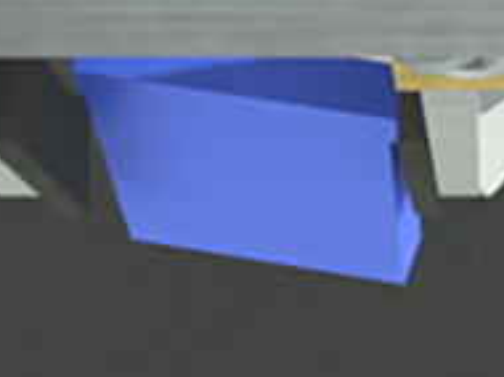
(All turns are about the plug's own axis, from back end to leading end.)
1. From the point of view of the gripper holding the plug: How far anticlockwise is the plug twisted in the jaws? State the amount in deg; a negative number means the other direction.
-13
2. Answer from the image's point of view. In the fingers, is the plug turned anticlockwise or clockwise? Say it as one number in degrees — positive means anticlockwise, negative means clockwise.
-13
